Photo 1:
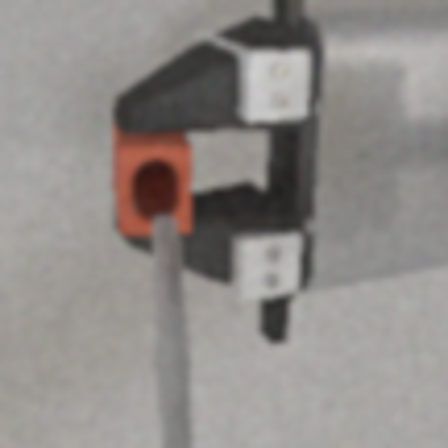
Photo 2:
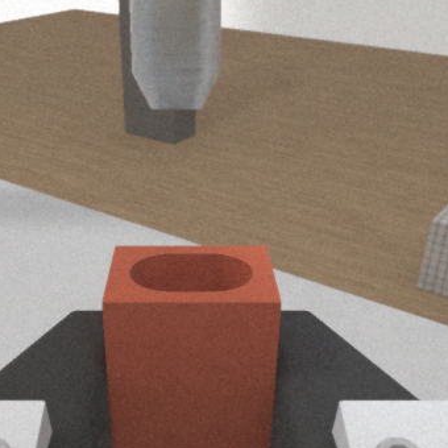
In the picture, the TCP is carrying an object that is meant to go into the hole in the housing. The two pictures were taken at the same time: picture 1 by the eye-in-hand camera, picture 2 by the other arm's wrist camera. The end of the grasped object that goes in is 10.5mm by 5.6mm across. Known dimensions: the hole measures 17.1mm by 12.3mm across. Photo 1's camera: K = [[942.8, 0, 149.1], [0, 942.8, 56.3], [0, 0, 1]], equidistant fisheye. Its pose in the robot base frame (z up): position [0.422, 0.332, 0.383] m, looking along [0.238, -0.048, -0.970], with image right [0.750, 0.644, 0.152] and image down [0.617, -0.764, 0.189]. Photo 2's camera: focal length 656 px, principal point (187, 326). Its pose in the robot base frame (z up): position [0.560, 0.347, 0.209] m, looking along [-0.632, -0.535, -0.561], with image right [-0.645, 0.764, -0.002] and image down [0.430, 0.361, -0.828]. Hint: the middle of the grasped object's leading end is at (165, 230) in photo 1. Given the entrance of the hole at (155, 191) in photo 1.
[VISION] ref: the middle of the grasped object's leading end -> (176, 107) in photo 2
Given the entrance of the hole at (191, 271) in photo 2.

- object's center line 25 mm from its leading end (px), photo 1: (167, 275)
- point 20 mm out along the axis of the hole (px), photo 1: (163, 219)
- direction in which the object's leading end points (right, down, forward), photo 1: [0.00, -0.19, 0.98]
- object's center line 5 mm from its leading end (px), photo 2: (176, 63)
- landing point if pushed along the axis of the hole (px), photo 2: (177, 271)
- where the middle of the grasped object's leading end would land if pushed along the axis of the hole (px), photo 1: (156, 198)
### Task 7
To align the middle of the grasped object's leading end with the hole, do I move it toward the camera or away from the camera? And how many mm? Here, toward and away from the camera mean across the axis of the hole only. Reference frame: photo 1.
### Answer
toward, 1.9 mm
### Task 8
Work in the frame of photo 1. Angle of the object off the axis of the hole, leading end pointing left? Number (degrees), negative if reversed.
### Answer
-4
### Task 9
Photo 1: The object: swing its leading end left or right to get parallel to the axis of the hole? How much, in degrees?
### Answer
left, 4°
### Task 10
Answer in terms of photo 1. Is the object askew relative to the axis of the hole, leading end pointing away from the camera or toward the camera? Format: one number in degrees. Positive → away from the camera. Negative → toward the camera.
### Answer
1
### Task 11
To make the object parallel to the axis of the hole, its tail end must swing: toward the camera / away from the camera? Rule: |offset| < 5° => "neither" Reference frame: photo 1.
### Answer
neither
